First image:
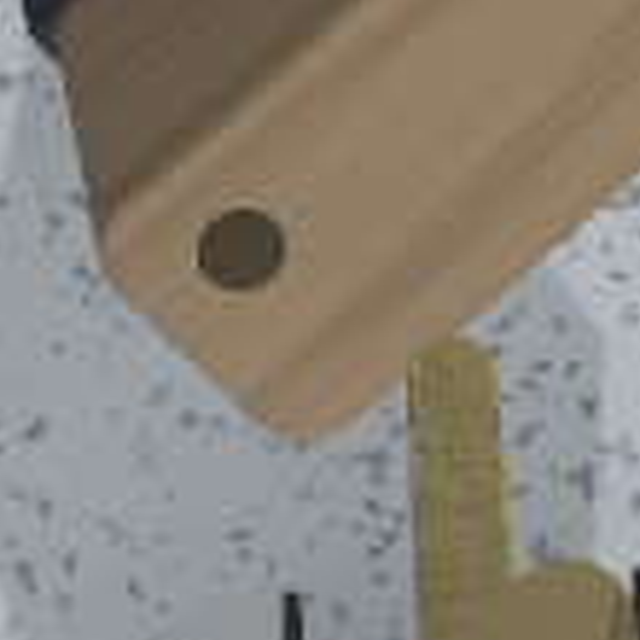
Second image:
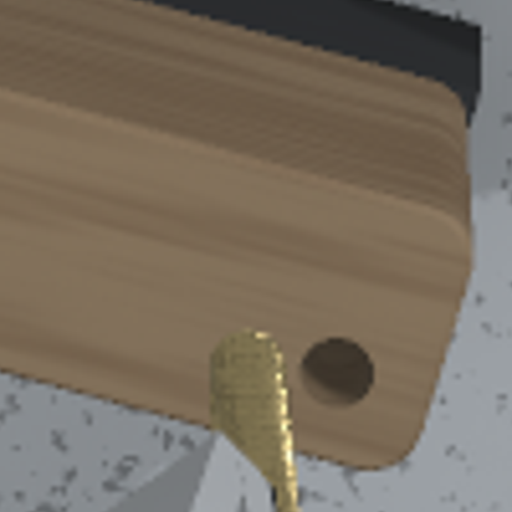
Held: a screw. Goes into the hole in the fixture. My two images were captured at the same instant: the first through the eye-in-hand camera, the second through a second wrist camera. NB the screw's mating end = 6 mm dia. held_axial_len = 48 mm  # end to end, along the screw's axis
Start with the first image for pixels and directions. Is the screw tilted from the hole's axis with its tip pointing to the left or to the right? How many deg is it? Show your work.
Tip at [450, 372]
20 mm back along its center line: [461, 532]
If it were straight, that would be at [516, 523]
The difference has a component of 53.9 px to the left
At about 16.87 px/mm, that's 53.9 / 16.87 = 3.2 mm
Its rear end leans asin(3.2 / 20) = 9° that way, so its tip points to the right
Answer: 9° right
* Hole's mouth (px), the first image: [241, 250]
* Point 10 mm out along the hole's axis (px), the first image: [260, 309]
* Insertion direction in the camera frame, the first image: [-0.18, -0.38, 0.91]
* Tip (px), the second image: [246, 362]
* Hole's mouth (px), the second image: [336, 373]
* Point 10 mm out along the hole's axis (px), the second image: [332, 416]
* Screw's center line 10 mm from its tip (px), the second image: [251, 425]
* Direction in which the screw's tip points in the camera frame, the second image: [-0.02, -0.41, 0.91]
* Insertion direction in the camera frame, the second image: [0.09, -0.29, 0.95]
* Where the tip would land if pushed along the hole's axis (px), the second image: [265, 272]
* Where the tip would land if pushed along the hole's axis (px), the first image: [392, 238]
